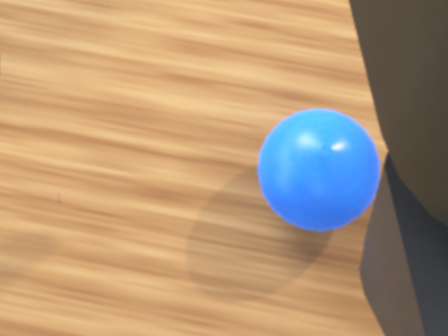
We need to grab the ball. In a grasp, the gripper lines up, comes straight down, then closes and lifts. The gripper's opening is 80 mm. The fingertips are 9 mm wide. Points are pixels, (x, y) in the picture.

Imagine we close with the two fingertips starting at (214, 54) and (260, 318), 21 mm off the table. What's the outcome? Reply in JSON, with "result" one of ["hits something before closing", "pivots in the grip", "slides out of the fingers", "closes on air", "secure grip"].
{"result": "closes on air"}
